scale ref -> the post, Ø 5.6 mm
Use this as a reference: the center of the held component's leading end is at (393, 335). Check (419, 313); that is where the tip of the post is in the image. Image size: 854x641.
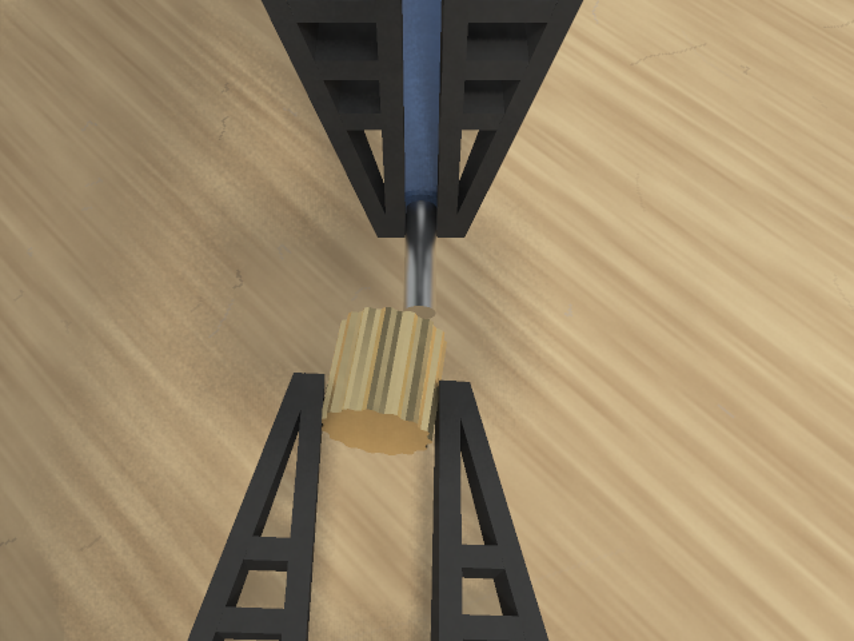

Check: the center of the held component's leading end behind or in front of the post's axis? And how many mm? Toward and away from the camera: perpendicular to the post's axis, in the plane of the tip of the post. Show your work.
Leading end at (393, 335), post at (419, 313)
Gap along the axis ≈ 5.0 mm
Pushed straight on, it lands at (394, 308)
Its miss has a component of 4.2 px toward the viewer
Scale that way ≈ 2.56 px/mm
Offset = 4.2 / 2.56 = 1.6 mm
Answer: in front, 1.6 mm
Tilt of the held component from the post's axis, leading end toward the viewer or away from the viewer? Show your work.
Leading end at (393, 335)
10 mm back along its center line: (383, 388)
If it were straight, that would be at (391, 391)
The difference has a component of 1.7 px toward the viewer
At about 2.18 px/mm, that's 1.7 / 2.18 = 0.8 mm
Its tail end leans asin(0.8 / 10) = 5° that way, so its leading end points away from the viewer
Answer: away
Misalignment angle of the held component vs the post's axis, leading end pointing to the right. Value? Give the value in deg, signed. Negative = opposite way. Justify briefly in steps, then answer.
Leading end at (393, 335)
10 mm back along its center line: (383, 388)
If it were straight, that would be at (391, 391)
The difference has a component of 7.9 px to the left
At about 6.17 px/mm, that's 7.9 / 6.17 = 1.3 mm
Its tail end leans asin(1.3 / 10) = 7° that way, so its leading end points to the right
Answer: 7
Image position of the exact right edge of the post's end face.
(435, 313)
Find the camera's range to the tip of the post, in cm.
14.8 cm
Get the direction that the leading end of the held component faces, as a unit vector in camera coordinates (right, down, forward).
[0.15, -0.86, 0.49]
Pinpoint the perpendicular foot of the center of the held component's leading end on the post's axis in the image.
(418, 339)
